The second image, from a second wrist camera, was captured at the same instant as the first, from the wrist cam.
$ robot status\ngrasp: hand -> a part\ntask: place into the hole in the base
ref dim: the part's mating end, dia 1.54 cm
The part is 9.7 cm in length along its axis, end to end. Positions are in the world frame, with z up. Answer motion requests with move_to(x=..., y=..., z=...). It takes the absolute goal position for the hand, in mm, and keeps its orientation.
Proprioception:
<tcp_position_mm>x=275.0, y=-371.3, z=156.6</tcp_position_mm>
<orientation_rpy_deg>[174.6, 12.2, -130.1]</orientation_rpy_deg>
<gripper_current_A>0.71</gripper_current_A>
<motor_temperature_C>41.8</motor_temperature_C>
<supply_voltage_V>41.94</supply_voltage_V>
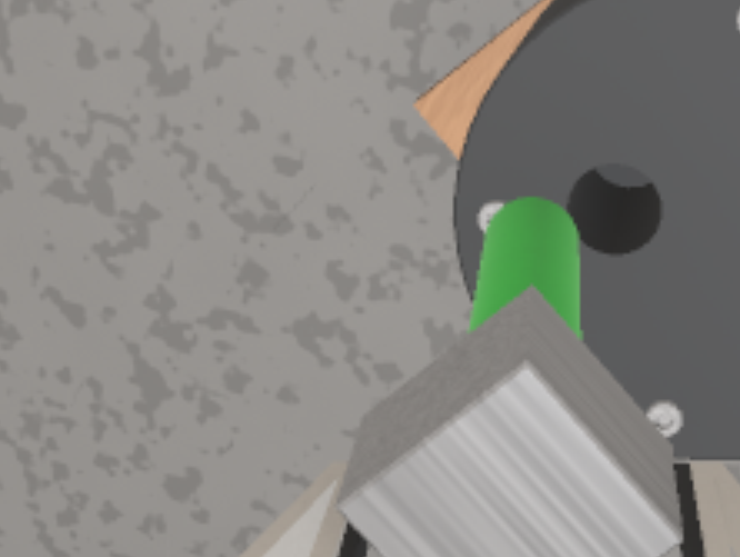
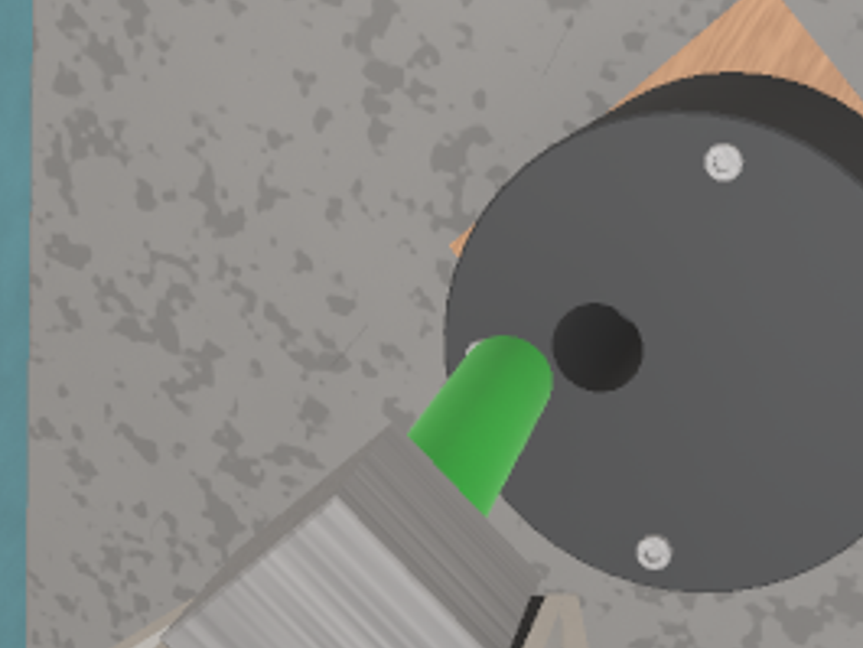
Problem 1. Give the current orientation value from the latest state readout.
[174.6, 12.2, -130.1]
